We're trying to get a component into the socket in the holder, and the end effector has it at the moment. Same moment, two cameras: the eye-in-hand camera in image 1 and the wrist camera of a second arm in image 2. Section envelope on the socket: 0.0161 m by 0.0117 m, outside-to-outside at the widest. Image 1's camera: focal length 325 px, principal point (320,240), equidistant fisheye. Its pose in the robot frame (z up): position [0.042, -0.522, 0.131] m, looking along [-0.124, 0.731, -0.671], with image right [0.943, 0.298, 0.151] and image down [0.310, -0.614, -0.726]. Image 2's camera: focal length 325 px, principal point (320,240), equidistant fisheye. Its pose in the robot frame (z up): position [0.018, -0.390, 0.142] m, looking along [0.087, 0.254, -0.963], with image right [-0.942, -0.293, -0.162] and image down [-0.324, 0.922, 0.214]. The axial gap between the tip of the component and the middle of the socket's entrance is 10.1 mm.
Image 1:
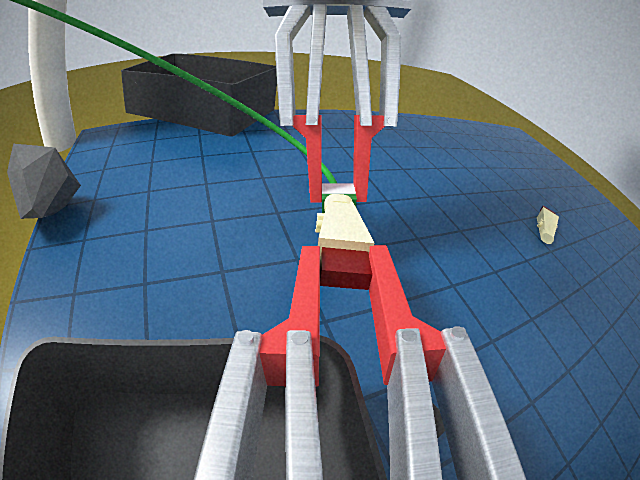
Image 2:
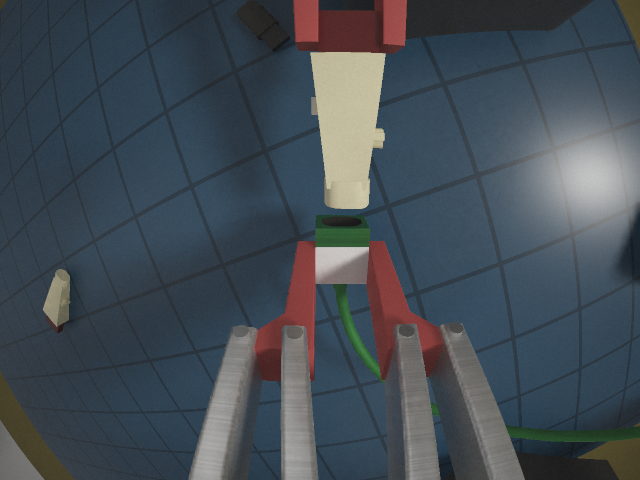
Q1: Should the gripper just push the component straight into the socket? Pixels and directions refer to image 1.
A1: Not yet. Roll the component 6.9° counterclockwise, as seen from its back end. Shift the component 10.4 mm away from the camera. Then push it straight in.
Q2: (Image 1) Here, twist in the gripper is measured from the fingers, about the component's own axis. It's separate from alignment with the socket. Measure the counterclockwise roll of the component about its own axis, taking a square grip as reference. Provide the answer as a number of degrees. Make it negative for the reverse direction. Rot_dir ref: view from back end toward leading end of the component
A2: -6.9
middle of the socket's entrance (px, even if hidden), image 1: (339,211)
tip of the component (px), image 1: (338,203)
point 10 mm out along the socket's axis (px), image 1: (339,219)
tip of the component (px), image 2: (346,204)
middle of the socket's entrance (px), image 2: (341,221)
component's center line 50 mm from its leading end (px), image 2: (348,61)
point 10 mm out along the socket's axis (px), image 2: (342,197)
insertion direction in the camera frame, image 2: [0.00, 0.92, 0.39]
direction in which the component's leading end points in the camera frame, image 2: [0.00, 0.92, 0.39]
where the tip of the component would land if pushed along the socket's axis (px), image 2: (345,230)
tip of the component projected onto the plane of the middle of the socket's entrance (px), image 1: (337,195)
